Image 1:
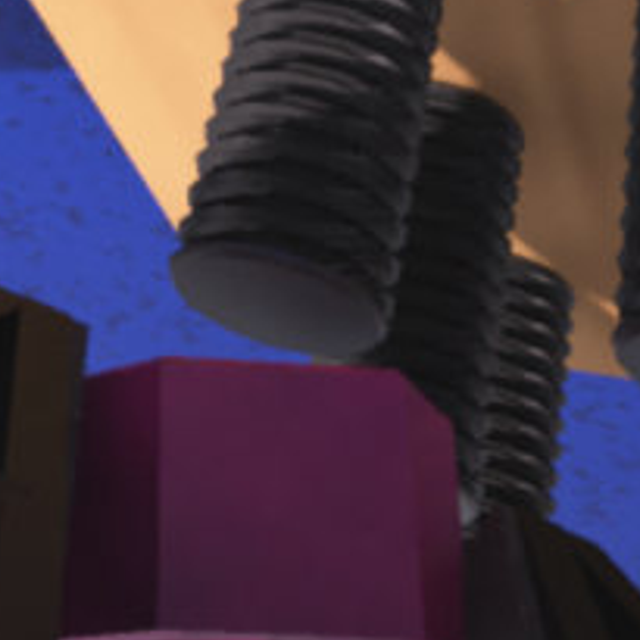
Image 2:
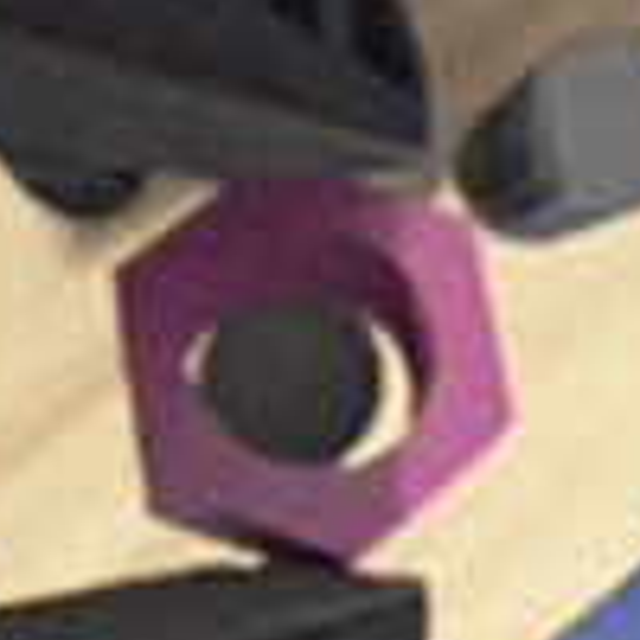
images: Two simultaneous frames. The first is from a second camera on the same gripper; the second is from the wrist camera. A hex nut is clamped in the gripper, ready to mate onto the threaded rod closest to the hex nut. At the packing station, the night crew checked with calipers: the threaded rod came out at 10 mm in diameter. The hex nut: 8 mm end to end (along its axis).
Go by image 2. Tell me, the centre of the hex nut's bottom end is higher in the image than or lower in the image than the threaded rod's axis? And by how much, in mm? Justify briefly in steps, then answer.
Leading end at (296, 397), threaded rod at (294, 380)
Gap along the axis ≈ 4.3 mm
Pushed straight on, it lands at (290, 396)
Its miss has a component of 15.8 px toward the bottom of the picture
Scale that way ≈ 19.74 px/mm
Offset = 15.8 / 19.74 = 0.8 mm
Answer: 0.8 mm lower

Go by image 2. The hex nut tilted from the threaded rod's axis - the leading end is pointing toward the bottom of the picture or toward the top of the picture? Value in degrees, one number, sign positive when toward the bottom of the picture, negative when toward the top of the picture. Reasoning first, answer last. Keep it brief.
Leading end at (296, 397)
10 mm back along its center line: (317, 334)
If it were straight, that would be at (314, 401)
The difference has a component of 66.7 px toward the top of the picture
At about 24.12 px/mm, that's 66.7 / 24.12 = 2.8 mm
Its tail end leans asin(2.8 / 10) = 16° that way, so its leading end points toward the bottom of the picture
Answer: 16
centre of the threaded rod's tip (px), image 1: (274, 308)
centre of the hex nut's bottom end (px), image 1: (236, 404)
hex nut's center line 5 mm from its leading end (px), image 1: (238, 546)
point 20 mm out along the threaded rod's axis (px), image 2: (332, 383)
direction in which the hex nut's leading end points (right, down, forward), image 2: [-0.10, 0.28, 0.96]
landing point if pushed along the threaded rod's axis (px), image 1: (259, 300)
